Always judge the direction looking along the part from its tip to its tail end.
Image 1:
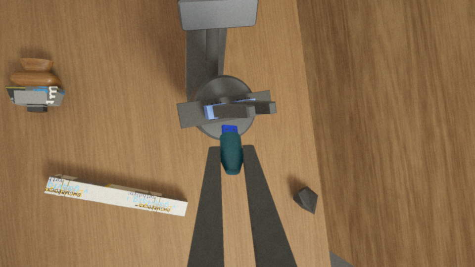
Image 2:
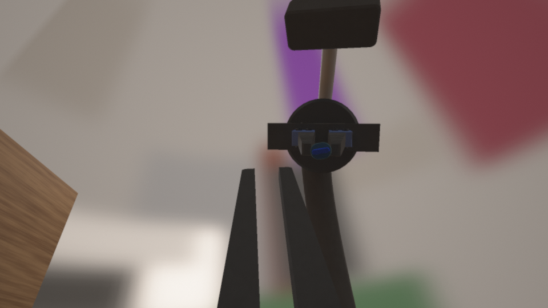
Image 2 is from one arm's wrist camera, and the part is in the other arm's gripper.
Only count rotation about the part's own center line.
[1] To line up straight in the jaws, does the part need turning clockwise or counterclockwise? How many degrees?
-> Clockwise, 11°
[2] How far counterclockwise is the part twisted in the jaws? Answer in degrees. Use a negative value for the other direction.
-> 11
